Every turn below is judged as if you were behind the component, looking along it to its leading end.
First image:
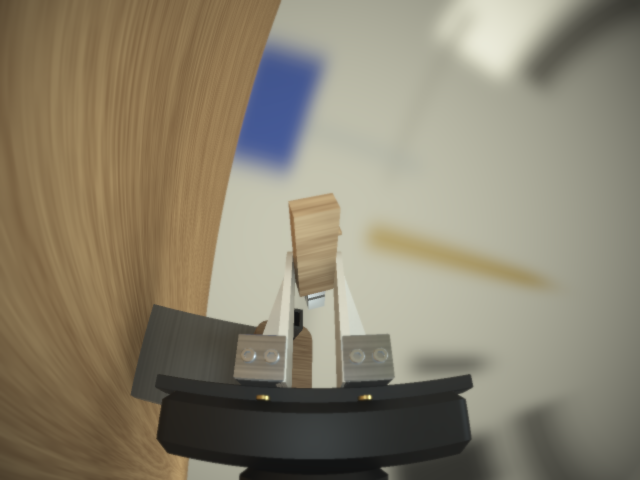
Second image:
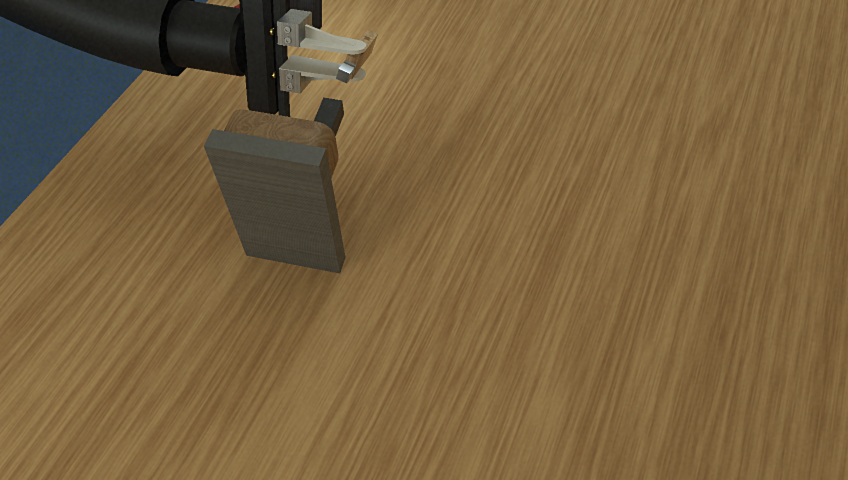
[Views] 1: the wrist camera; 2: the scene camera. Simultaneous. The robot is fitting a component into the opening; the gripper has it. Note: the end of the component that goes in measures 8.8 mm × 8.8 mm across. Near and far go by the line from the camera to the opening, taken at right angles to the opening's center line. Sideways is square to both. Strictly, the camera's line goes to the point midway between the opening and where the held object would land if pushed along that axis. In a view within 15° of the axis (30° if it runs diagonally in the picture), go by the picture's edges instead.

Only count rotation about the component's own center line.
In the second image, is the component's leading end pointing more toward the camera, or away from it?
Toward
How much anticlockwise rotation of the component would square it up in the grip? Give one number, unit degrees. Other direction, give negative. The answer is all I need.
-16.2
